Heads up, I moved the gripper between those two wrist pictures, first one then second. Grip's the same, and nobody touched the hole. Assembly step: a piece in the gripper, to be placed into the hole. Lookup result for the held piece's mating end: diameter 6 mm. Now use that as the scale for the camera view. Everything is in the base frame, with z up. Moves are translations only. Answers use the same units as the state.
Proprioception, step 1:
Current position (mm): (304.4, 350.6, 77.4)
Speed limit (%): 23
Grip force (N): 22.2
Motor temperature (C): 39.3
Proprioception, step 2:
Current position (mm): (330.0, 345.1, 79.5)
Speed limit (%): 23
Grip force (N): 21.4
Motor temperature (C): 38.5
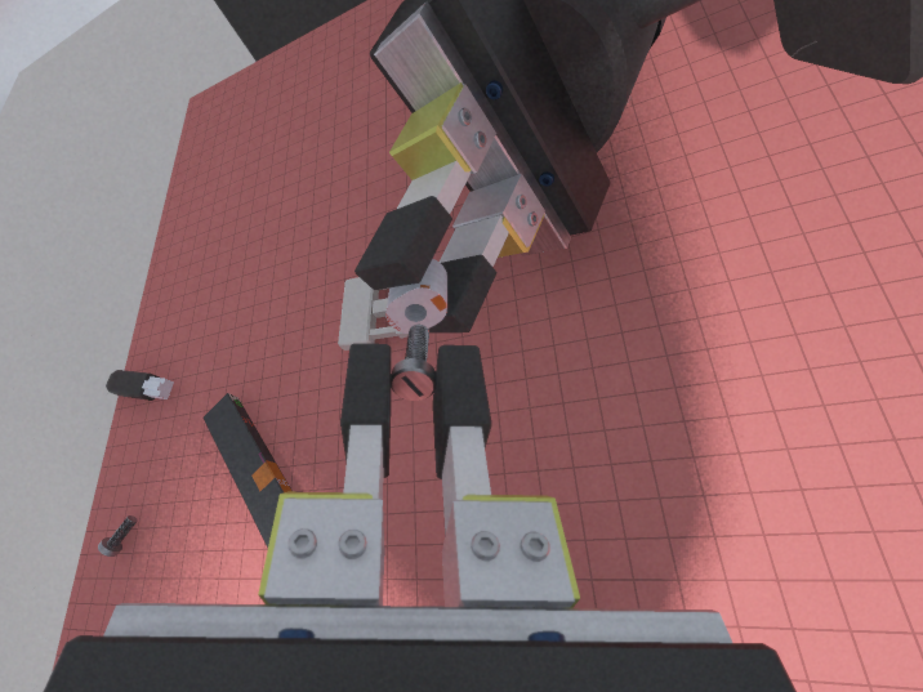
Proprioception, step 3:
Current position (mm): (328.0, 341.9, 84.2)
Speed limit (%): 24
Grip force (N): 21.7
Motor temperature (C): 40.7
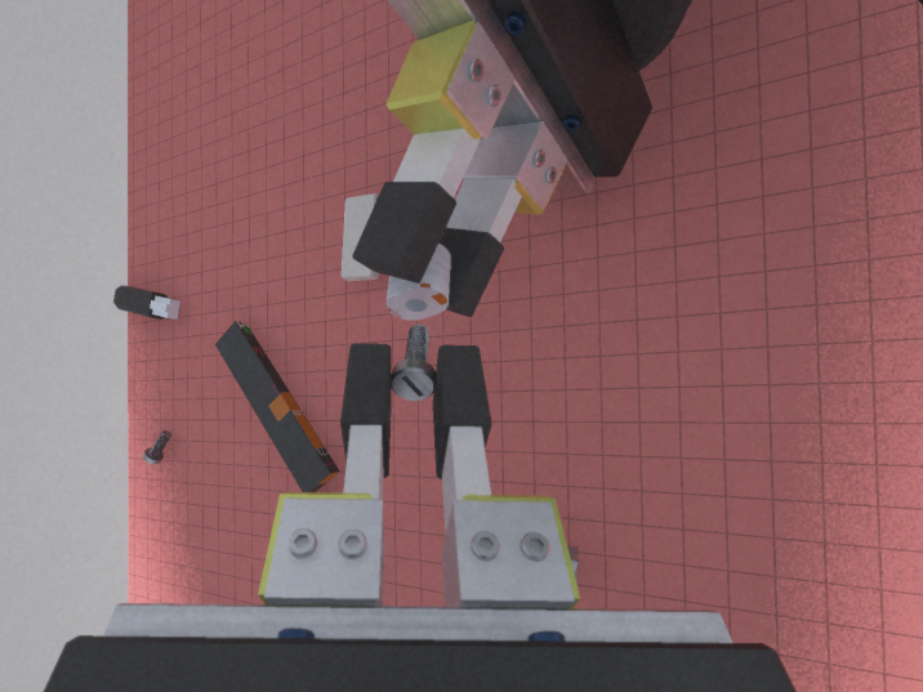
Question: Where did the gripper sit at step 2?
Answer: (330.0, 345.1, 79.5)
